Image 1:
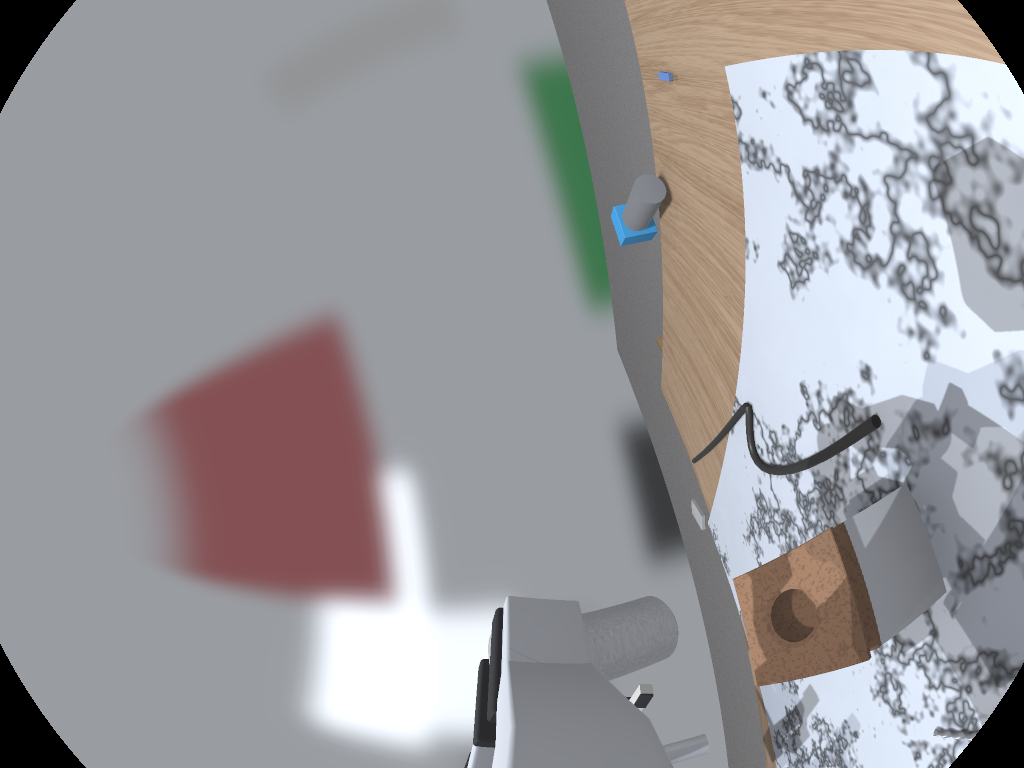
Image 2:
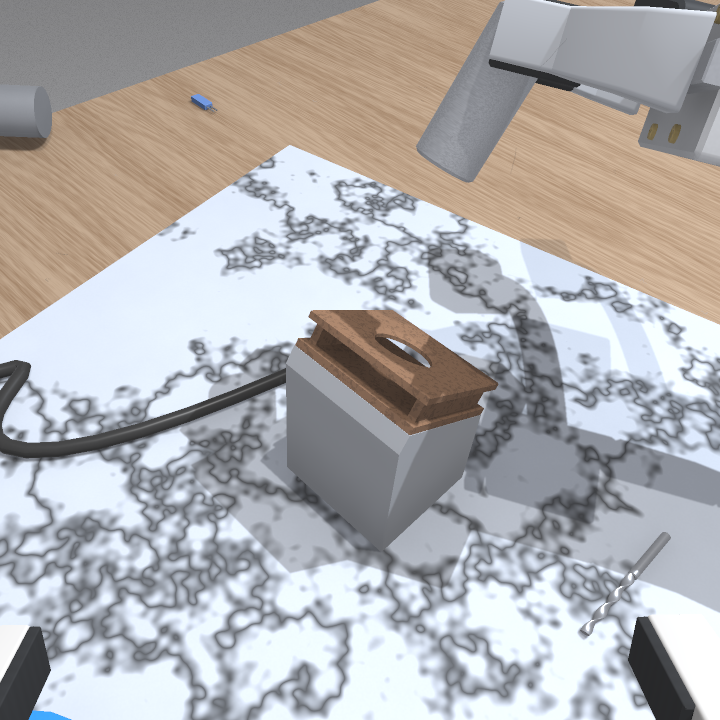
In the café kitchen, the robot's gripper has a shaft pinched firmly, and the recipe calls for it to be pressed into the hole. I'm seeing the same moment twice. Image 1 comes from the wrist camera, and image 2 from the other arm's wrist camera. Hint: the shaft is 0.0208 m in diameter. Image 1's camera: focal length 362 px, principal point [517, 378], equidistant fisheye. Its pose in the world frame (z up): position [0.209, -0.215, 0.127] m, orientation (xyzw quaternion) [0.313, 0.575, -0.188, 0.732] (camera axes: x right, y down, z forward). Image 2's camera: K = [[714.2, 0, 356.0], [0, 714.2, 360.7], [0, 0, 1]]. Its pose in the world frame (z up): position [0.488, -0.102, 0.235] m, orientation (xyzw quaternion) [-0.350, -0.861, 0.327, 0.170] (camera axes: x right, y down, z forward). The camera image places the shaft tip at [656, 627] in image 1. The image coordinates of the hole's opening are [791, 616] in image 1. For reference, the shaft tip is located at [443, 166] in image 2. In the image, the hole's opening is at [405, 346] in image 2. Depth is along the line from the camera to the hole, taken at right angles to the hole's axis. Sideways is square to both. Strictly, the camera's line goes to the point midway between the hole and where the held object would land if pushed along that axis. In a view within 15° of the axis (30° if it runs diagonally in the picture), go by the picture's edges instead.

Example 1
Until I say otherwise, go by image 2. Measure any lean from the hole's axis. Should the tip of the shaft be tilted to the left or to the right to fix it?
The tip should be tilted to the right.
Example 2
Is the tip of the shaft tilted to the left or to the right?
The tip is tilted to the left.
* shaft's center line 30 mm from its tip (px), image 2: [497, 75]
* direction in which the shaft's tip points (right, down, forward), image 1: [0.94, 0.07, 0.33]
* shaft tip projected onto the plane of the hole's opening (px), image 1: [769, 588]
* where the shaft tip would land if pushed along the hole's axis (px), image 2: [364, 325]
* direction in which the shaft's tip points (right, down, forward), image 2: [-0.49, 0.78, 0.38]
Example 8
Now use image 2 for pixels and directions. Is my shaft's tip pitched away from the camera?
Yes.
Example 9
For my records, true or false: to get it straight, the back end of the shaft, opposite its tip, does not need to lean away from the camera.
False
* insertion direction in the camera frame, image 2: [-0.42, 0.84, 0.35]
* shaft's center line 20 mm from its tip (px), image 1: [598, 646]
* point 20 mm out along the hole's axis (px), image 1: [760, 633]
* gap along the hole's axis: 57 mm
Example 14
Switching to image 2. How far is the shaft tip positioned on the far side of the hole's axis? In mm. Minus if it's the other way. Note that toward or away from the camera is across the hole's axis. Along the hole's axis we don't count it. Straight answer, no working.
1
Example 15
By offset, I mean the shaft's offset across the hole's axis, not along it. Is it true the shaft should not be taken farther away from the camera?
Yes
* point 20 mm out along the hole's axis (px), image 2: [432, 294]
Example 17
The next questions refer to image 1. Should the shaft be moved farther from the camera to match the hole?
No
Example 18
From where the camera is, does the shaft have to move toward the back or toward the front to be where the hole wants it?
front
